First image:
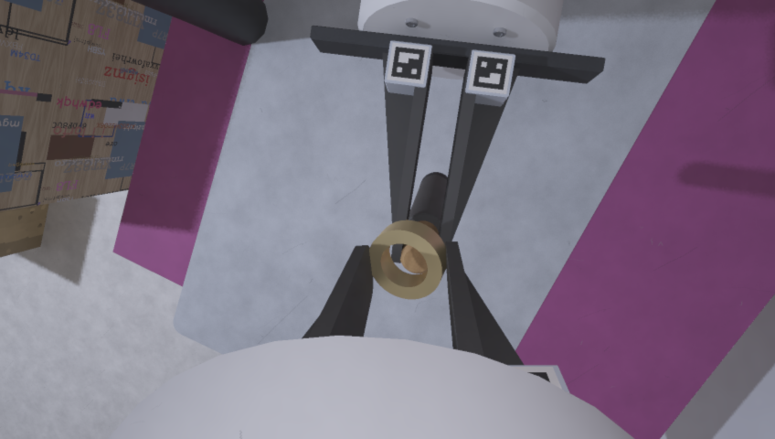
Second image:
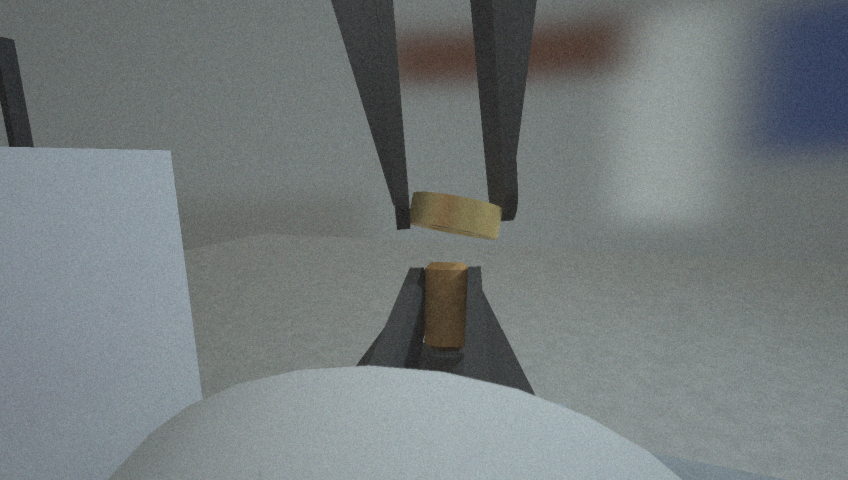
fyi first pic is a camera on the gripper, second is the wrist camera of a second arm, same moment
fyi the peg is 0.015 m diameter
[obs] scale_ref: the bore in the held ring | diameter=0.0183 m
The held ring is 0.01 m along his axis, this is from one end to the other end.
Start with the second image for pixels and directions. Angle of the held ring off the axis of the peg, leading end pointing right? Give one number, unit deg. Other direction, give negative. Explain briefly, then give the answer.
Leading end at [451, 231]
10 mm back along its center line: [457, 200]
If it were straight, that would be at [452, 200]
The difference has a component of 5.4 px right
At about 3.14 px/mm, that's 5.4 / 3.14 = 1.7 mm
Its rear end leans asin(1.7 / 10) = 10° that way, so its leading end points left
Answer: -10

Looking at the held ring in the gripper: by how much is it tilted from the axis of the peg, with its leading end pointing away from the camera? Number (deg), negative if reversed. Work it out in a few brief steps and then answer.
If it were straight, the held ring would be seen about 91° from end-on
It's seen about 93° from end-on
Its rear end leans 93 - 91 = 2° away from the camera, so its leading end points towards the camera
Answer: -2

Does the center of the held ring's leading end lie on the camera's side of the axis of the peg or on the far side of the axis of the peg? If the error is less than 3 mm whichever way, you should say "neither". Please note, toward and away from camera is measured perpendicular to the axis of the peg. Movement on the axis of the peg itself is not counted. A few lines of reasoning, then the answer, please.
The second image: leading end at [451, 231], peg at [447, 262]
The first image: leading end at [411, 254], peg at [416, 260]
Let g be the gap along the axis, d the offset away from the second image's camera, and s the offset to the right in the second image
s ≈ 1.3 mm
In the second image it looks 9.9 mm out along the axis: 1.0 g + 0.06 d = 9.9
In the first image it looks -2.0 mm out along the axis: 0.48 g + 0.87 d + 0.13 s = -2.0
Solving: g = 10.4 mm, d = -8.2 mm
Answer: camera's side

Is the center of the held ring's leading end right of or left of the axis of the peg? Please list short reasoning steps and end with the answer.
Leading end at [451, 231], peg at [447, 262]
Gap along the axis ≈ 10.4 mm
Pushed straight on, it lands at [451, 264]
Its miss has a component of 4.1 px right
Scale that way ≈ 3.04 px/mm
Offset = 4.1 / 3.04 = 1.3 mm
Answer: right
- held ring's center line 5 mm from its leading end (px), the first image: [407, 260]
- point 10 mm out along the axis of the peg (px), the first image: [413, 272]
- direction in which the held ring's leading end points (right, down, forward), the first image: [0.36, -0.38, 0.85]
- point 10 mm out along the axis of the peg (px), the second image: [447, 233]
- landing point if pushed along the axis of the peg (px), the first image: [415, 242]
